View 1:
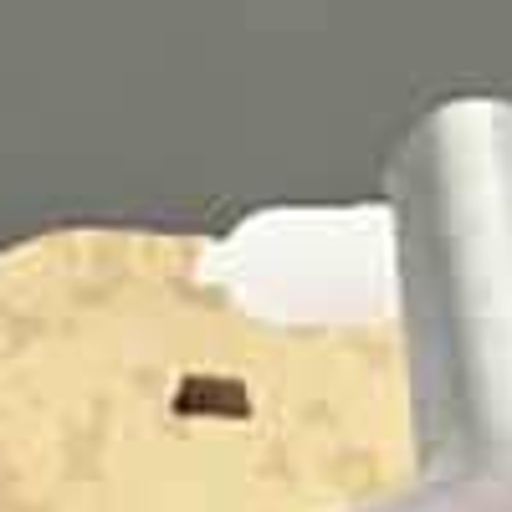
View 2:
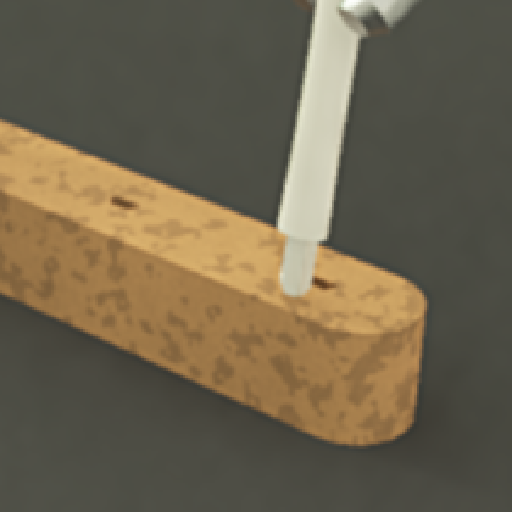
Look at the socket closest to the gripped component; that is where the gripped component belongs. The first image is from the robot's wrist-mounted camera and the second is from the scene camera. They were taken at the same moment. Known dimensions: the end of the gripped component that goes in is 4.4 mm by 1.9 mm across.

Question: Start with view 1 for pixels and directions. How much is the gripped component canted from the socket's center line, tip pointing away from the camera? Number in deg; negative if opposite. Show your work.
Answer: Tip at (218, 269)
20 mm back along its center line: (378, 264)
If it were straight, that would be at (379, 192)
The difference has a component of 25.7 px toward the camera
At about 18.29 px/mm, that's 25.7 / 18.29 = 1.4 mm
Its rear end leans asin(1.4 / 20) = 4° that way, so its tip points away from the camera
Final answer: 4
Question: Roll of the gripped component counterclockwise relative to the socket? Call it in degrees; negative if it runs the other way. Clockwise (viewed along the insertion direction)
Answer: -3
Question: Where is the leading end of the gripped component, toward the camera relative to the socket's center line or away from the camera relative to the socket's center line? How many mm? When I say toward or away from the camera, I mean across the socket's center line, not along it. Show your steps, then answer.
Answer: View 1: tip at (218, 269), socket at (212, 396)
View 2: tip at (291, 293), socket at (319, 283)
Let g be the gap along the axis, d the offset away from view 1's camera, and s the offset downward in view 1
s ≈ -6.2 mm
In view 1 it looks 2.6 mm out along the axis: 0.41 g + 0.91 d + 0.05 s = 2.6
In view 2 it looks -1.7 mm out along the axis: 0.87 g + 0.07 d + 0.49 s = -1.7
Solving: g = 1.3 mm, d = 2.6 mm
Final answer: 2.6 mm away
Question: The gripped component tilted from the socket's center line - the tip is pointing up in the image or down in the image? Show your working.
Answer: Tip at (218, 269)
20 mm back along its center line: (378, 264)
If it were straight, that would be at (379, 192)
The difference has a component of 66.2 px down in the image
At about 21.11 px/mm, that's 66.2 / 21.11 = 3.1 mm
Its rear end leans asin(3.1 / 20) = 9° that way, so its tip points up in the image
Final answer: Up
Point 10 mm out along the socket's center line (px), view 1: (287, 368)
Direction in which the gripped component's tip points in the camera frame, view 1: [-0.38, 0.14, 0.92]
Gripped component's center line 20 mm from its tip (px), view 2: (315, 151)
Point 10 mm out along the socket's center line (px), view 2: (324, 217)
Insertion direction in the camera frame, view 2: [-0.06, 0.89, 0.46]
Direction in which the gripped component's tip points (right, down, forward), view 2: [-0.16, 0.93, 0.32]
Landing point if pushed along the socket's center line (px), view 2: (291, 302)
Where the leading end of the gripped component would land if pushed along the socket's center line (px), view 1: (209, 274)
